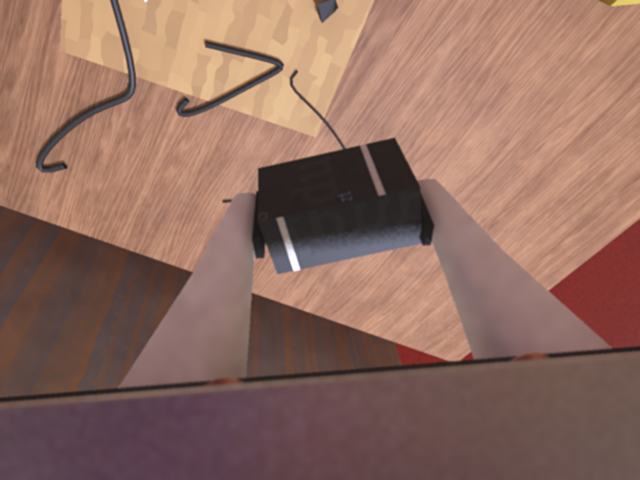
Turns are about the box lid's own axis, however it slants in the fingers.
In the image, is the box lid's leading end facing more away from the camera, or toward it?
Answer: Away
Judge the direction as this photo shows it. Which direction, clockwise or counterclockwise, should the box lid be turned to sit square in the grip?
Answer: Clockwise
